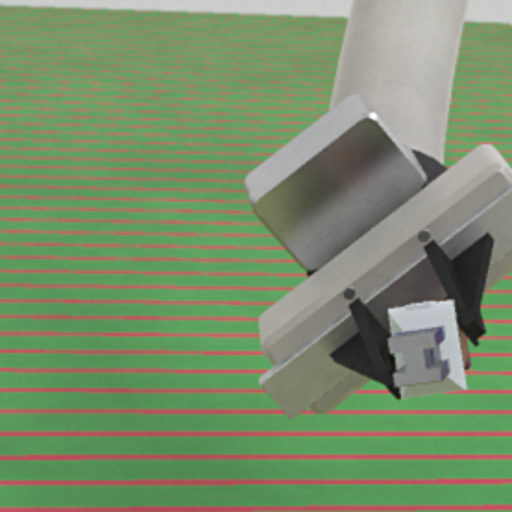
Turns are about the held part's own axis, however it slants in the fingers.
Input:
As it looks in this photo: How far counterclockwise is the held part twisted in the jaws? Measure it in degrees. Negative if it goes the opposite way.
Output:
-29
